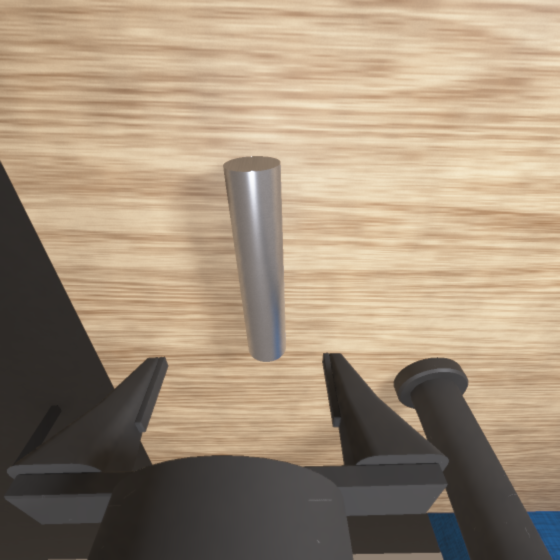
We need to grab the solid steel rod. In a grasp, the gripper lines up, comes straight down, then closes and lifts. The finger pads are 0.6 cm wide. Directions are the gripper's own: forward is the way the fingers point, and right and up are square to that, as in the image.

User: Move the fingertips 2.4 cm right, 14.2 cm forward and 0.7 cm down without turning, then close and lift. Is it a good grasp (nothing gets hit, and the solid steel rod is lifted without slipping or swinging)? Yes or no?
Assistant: No

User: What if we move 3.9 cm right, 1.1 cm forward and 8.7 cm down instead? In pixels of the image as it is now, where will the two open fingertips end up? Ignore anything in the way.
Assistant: [267, 435] and [372, 432]

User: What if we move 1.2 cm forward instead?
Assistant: [175, 339] and [318, 335]

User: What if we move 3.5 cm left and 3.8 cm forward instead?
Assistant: [121, 304] and [246, 301]

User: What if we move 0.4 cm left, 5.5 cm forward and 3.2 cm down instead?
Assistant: [197, 324] and [301, 322]

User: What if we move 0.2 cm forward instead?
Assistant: [168, 356] and [321, 352]

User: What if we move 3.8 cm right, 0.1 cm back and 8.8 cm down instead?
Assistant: [266, 457] and [377, 454]

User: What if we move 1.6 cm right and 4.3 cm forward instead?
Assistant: [220, 295] and [341, 293]

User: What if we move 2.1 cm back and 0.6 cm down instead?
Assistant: [154, 416] and [328, 411]
